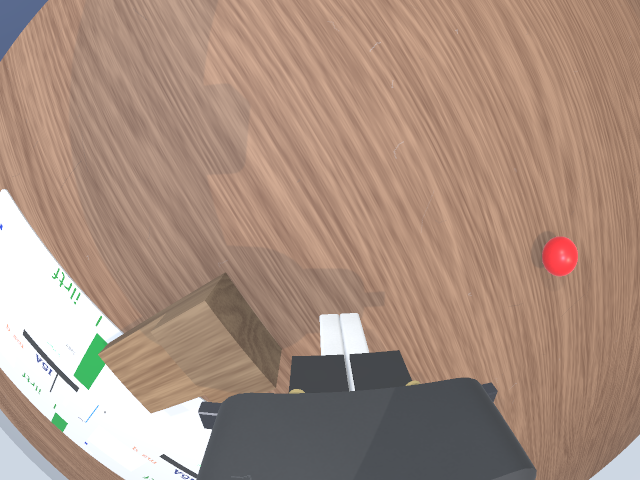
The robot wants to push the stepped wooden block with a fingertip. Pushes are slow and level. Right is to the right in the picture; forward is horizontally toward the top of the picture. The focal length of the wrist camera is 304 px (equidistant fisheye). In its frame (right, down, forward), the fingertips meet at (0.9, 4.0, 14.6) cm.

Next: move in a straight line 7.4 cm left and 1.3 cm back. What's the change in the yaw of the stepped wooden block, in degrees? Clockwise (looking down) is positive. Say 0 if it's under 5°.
-11

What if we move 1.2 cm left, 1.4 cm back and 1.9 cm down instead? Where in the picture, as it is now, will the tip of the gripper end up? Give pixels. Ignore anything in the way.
(313, 325)
